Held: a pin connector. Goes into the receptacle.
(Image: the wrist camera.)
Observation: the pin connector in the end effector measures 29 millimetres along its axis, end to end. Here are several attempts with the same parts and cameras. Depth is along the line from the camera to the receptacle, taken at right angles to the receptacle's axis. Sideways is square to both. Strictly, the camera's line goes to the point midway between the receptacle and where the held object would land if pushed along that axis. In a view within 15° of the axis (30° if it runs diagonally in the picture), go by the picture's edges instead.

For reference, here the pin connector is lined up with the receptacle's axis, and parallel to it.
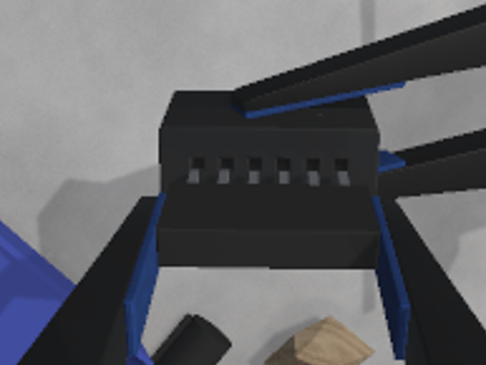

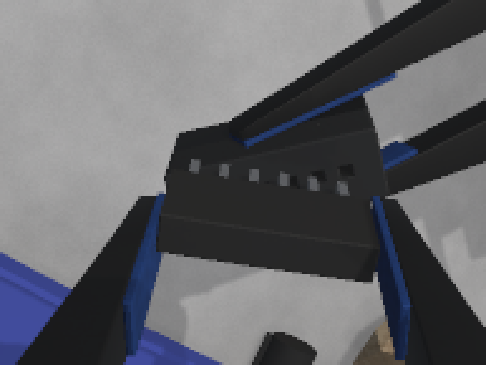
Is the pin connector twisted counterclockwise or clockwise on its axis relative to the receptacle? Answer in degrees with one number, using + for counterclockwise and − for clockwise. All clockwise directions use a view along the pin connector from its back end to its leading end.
-23
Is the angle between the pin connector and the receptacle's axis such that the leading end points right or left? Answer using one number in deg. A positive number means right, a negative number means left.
0
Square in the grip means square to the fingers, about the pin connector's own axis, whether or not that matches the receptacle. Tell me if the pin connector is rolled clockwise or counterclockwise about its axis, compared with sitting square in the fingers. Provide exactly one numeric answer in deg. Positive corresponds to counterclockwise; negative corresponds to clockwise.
-9
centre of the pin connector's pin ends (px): [268, 175]
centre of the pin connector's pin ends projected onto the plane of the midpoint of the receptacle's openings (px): [268, 164]
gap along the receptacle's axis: 5.4 mm

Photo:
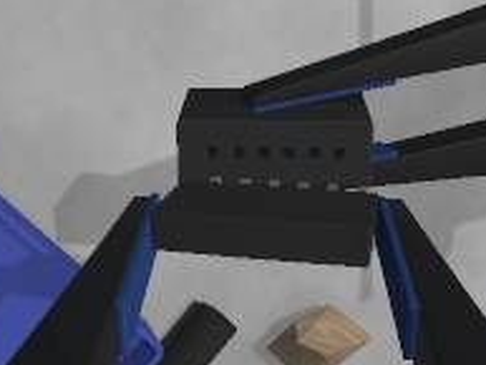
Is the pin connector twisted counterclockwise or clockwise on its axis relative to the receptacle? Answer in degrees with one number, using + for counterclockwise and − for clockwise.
0
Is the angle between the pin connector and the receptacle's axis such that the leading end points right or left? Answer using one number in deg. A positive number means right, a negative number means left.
10
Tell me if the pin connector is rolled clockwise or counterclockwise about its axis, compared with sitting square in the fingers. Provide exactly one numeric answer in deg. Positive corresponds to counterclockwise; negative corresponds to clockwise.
-1
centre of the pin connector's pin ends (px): [289, 185]
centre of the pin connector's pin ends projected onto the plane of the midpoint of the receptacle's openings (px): [287, 141]
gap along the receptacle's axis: 23.2 mm

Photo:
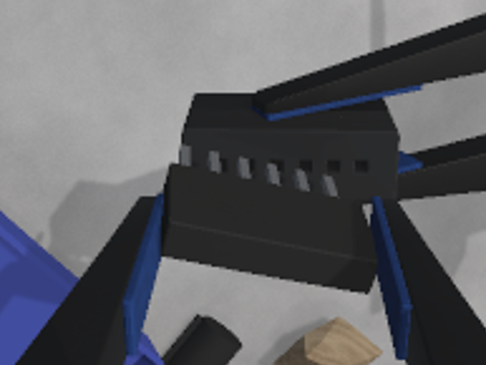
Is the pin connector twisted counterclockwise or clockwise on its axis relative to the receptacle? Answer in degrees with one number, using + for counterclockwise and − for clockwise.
-15
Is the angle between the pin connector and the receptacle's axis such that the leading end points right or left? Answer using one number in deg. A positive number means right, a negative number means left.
-6
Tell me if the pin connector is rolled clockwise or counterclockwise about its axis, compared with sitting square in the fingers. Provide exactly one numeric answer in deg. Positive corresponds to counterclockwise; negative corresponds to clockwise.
-16
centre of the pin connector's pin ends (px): [256, 164]
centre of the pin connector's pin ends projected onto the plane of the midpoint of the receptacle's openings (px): [257, 150]
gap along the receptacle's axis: 7.1 mm

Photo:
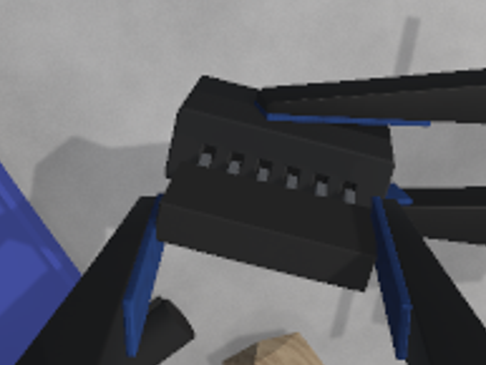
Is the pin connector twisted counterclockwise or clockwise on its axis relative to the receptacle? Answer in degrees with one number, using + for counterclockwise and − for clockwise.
0
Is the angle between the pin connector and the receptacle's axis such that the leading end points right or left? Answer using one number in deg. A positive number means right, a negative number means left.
-1
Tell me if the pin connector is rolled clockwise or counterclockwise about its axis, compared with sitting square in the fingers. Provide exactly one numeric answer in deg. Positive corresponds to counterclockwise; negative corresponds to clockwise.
-13
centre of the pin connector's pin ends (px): [277, 176]
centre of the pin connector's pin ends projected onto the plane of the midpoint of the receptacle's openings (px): [279, 171]
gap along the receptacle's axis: 2.6 mm

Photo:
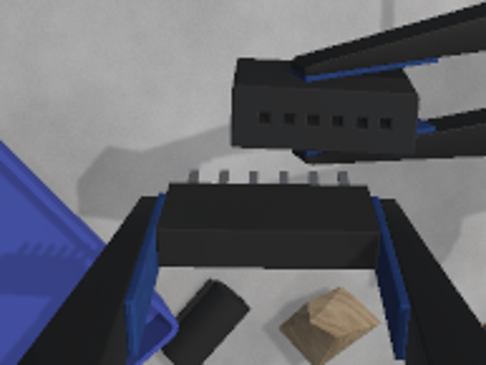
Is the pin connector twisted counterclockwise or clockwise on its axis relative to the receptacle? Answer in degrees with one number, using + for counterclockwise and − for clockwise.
2
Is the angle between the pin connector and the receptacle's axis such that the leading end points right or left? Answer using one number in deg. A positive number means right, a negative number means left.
0
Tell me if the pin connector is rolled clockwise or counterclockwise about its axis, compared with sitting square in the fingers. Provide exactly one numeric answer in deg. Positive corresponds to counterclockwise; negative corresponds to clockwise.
0
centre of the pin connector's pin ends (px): [268, 174]
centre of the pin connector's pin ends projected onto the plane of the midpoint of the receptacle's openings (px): [269, 118]
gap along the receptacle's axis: 32.3 mm

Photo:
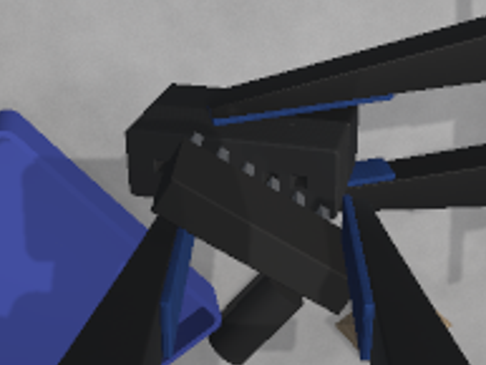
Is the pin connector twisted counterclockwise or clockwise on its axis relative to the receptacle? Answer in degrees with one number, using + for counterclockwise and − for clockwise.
-31
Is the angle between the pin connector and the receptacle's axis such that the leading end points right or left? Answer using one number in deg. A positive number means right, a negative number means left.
-9
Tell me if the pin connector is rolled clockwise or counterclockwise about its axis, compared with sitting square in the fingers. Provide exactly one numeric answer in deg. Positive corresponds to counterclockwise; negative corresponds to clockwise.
-31
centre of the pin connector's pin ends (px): [260, 174]
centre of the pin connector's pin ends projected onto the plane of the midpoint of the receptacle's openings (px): [263, 169]
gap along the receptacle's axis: 2.3 mm

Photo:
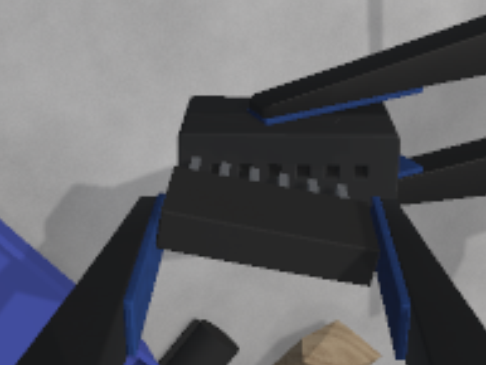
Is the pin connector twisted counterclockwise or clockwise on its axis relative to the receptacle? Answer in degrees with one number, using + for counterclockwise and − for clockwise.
-11
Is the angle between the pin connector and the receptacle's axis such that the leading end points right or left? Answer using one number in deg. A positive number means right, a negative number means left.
0
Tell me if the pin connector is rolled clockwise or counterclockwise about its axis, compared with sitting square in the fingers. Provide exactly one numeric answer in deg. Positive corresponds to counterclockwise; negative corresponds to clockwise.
-11
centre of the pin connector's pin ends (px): [268, 175]
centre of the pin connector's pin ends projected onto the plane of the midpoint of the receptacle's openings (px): [268, 167]
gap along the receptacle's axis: 3.5 mm
